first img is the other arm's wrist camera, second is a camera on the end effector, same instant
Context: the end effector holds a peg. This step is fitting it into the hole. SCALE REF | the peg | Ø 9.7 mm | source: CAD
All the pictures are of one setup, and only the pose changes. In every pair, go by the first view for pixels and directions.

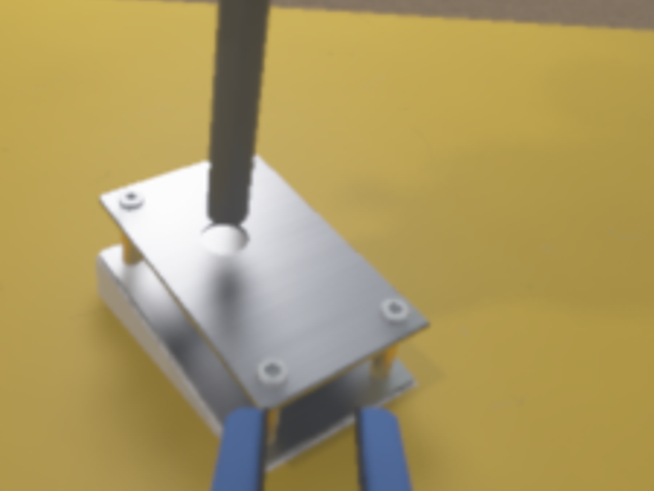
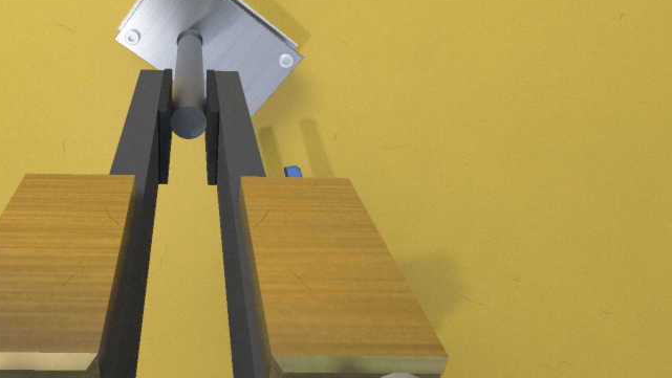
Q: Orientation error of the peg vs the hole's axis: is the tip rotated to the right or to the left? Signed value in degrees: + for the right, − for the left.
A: 0
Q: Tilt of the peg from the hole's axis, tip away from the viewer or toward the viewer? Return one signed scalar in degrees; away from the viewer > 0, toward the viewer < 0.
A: 0
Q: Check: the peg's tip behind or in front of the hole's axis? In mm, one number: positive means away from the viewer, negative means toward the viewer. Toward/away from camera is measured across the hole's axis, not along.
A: 0.0
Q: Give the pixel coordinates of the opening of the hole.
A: [224, 237]
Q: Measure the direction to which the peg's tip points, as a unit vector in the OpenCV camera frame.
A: [-0.12, 0.82, 0.57]

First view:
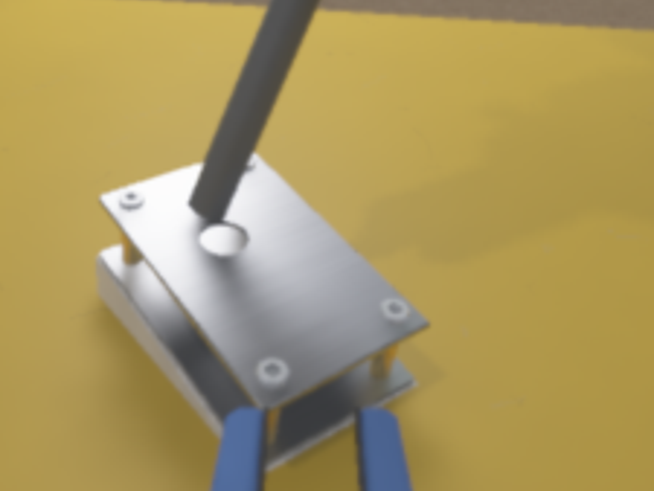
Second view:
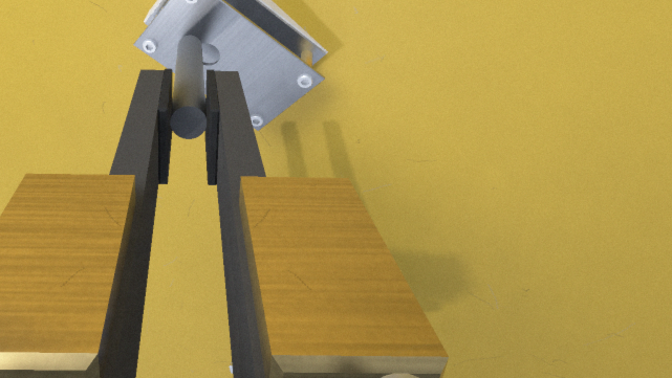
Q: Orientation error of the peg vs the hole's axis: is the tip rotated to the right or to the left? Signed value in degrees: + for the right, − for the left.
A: -17
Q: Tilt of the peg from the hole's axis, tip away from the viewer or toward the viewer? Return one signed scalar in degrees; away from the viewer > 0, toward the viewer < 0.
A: -14
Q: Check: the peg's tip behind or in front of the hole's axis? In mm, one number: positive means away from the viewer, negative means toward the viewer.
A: 6.4
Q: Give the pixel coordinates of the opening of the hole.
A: [224, 237]
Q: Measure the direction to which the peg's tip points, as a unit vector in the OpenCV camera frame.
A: [-0.40, 0.86, 0.31]

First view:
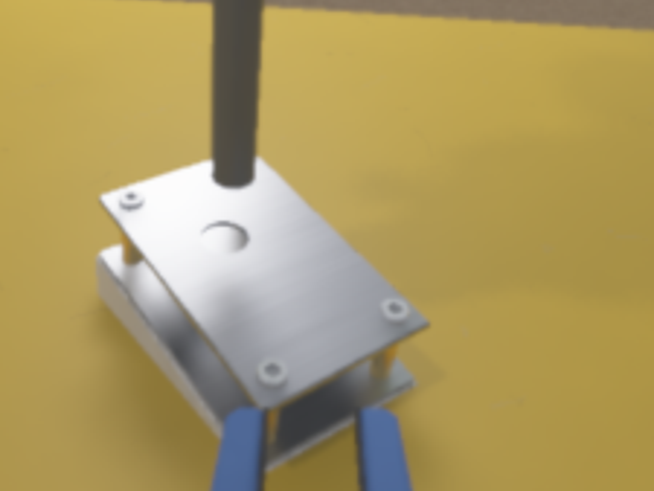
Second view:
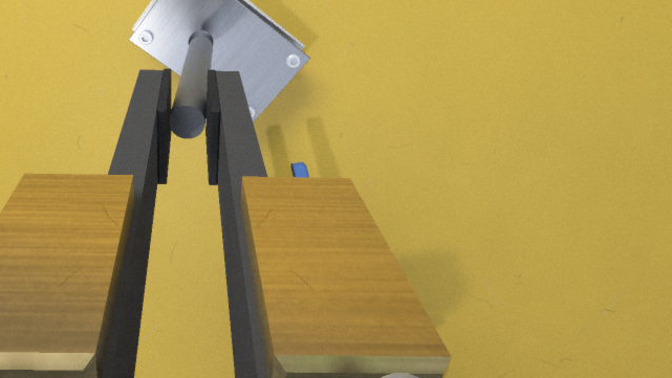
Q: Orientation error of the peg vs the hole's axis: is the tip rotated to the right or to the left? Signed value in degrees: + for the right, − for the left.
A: 3
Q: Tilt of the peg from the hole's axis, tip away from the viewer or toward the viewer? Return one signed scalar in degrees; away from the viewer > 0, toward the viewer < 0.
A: -1
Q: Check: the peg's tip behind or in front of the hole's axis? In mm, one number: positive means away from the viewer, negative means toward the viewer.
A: 2.0
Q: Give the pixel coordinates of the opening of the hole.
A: [224, 237]
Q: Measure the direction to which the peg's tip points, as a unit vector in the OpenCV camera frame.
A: [-0.08, 0.83, 0.55]

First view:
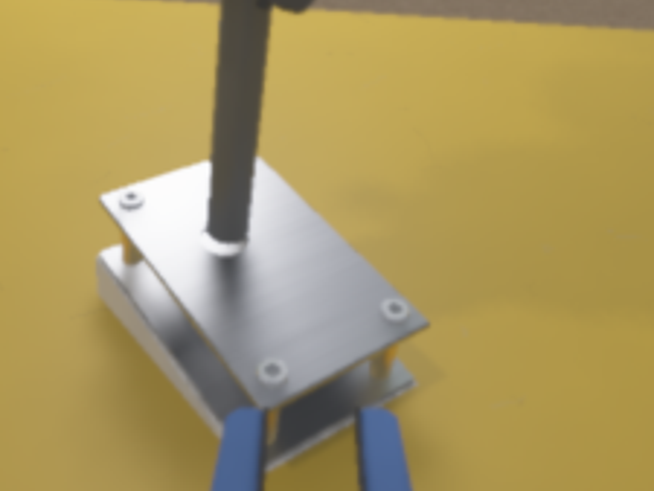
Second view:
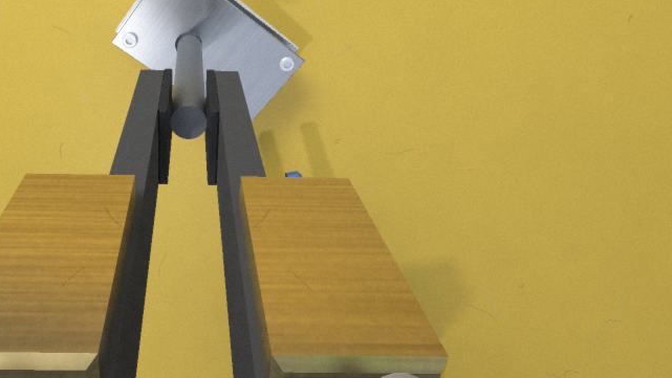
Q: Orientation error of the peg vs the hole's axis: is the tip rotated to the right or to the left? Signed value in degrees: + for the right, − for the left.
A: 0
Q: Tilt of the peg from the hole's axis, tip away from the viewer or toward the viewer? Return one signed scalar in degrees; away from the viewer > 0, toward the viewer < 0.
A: 0
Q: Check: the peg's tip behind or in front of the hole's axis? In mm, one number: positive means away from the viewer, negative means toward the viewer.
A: -0.2
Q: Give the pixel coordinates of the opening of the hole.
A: [224, 237]
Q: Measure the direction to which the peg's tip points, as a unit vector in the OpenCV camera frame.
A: [-0.12, 0.82, 0.57]
